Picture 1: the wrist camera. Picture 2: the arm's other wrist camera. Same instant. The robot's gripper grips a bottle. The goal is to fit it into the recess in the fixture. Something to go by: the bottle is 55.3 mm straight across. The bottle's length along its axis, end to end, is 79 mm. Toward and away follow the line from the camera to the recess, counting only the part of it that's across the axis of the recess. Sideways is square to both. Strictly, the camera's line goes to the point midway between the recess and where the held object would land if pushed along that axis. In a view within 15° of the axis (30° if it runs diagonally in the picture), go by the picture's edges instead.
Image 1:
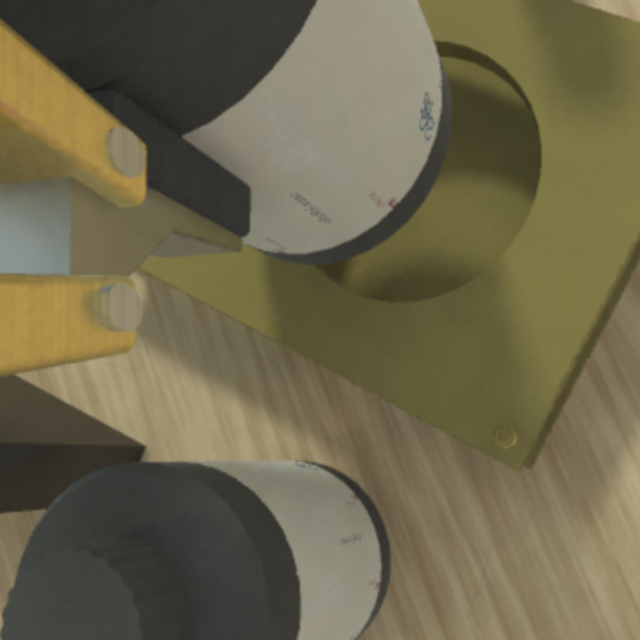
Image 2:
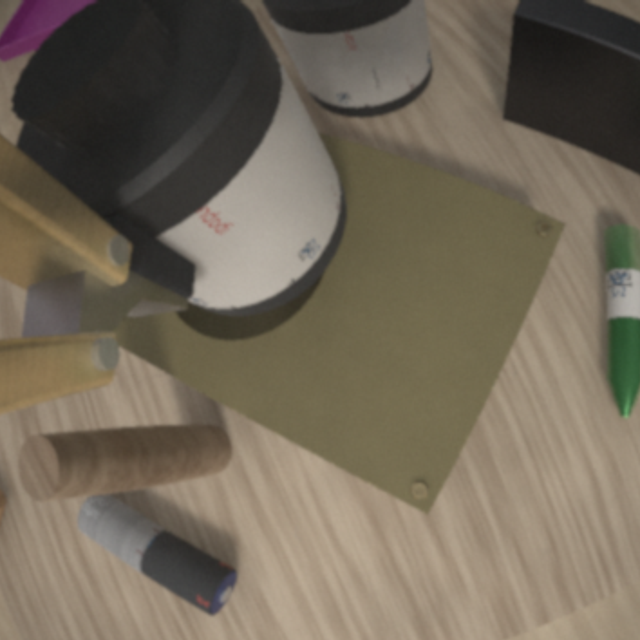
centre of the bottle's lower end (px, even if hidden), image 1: (324, 134)
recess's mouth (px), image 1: (407, 170)
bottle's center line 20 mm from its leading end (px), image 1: (275, 79)
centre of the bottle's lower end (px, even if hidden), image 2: (254, 226)
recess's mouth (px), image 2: (240, 249)
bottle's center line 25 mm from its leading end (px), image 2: (214, 186)
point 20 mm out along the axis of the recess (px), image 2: (212, 227)
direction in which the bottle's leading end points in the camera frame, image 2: [0.23, 0.02, 0.97]
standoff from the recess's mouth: 17 mm
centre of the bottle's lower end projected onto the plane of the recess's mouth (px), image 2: (275, 246)
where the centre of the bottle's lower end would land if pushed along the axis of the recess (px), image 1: (357, 173)
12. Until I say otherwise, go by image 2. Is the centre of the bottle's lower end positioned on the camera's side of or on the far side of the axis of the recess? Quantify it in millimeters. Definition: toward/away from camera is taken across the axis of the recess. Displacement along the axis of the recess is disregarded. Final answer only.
9 mm to the camera's side
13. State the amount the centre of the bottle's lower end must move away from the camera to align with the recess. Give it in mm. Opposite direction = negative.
9
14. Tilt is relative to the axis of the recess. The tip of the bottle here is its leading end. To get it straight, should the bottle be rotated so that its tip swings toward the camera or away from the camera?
Away from the camera
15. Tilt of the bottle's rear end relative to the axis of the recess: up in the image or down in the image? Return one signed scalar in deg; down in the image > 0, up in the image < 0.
-1
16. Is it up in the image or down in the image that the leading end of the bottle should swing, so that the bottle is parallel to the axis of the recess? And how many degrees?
1 deg up
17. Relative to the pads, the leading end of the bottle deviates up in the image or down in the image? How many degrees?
0 deg
